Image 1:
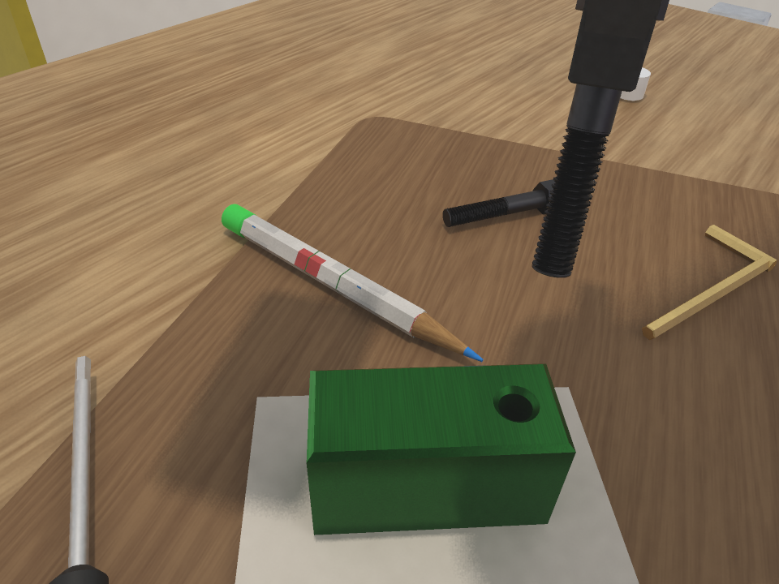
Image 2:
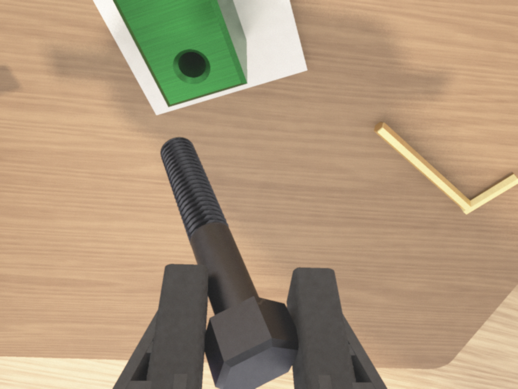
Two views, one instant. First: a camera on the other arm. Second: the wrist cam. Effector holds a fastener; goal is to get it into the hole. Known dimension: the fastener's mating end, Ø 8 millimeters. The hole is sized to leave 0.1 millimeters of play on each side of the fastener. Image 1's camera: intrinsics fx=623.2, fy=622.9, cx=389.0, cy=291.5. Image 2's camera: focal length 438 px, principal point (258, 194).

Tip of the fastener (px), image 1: (551, 270)
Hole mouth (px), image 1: (516, 403)
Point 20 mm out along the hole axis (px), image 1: (531, 345)
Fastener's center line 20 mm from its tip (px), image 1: (577, 169)
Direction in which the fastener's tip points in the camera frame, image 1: [-0.14, 0.91, 0.39]
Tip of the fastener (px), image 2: (177, 150)
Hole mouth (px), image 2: (191, 67)
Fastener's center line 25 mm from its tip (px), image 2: (207, 228)
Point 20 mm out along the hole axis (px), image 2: (185, 102)
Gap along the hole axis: 41 mm
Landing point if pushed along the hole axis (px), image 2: (192, 67)
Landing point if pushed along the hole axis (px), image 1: (516, 403)

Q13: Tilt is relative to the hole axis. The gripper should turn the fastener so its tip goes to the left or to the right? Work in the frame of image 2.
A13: So the tip goes to the right.

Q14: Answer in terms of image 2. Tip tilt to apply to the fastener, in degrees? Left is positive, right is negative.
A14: -18.9°

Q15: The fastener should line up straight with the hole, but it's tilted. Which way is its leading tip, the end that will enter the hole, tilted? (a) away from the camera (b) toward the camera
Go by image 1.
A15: b
